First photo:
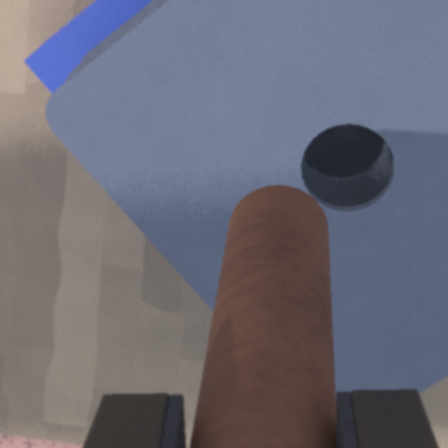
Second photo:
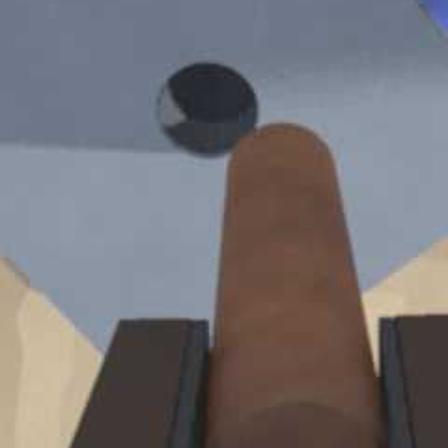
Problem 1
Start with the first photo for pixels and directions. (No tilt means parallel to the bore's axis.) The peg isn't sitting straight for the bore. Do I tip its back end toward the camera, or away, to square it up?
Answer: Toward
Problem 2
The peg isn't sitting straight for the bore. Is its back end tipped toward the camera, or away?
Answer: Away
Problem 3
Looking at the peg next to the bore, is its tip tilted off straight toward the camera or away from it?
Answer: Its tip is tilted off toward the camera.
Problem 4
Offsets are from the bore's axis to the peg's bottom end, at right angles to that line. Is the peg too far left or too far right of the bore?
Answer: left
